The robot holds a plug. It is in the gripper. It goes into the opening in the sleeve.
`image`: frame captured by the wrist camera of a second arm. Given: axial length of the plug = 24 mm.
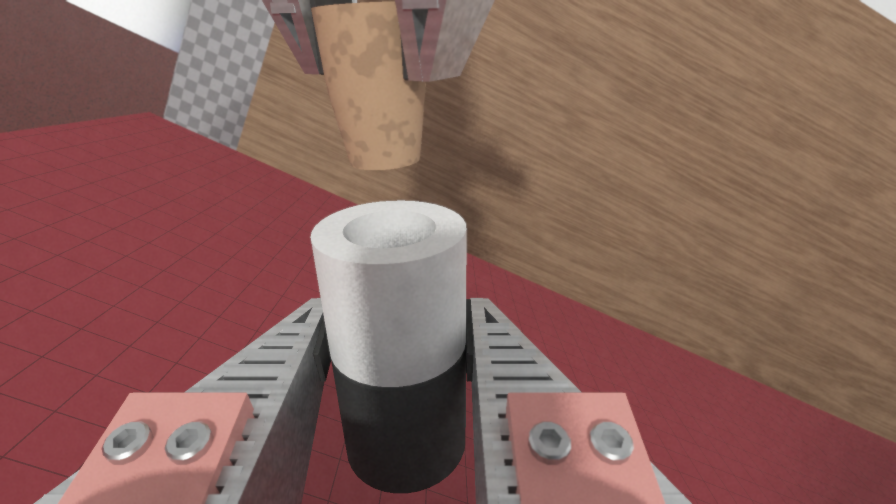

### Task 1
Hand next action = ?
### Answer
Shift the plug 3.2 mm nearer to the camera. Then slide it straight in.
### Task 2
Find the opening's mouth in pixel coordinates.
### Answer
(389, 227)
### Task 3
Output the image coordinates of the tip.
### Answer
(385, 160)
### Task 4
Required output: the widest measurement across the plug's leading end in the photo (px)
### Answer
69 px
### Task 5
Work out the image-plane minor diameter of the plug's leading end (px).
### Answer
17 px
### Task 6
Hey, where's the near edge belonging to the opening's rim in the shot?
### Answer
(391, 247)
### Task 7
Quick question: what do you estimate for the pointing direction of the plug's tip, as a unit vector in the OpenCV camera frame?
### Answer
[0.05, 0.90, 0.43]
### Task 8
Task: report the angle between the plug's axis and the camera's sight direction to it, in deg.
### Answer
76.2 degrees
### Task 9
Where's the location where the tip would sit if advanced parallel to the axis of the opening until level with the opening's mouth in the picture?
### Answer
(390, 220)
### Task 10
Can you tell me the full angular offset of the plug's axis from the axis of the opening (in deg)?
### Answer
2.5 degrees
